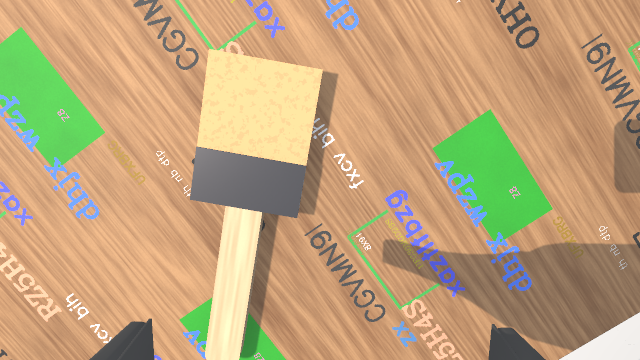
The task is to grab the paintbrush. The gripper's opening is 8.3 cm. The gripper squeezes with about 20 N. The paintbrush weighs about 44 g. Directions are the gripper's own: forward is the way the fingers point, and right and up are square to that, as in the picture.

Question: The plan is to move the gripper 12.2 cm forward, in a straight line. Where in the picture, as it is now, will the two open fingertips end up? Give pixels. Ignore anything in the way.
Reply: [242, 210] and [403, 213]

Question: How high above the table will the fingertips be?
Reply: -0.2 cm

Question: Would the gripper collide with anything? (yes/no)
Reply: yes
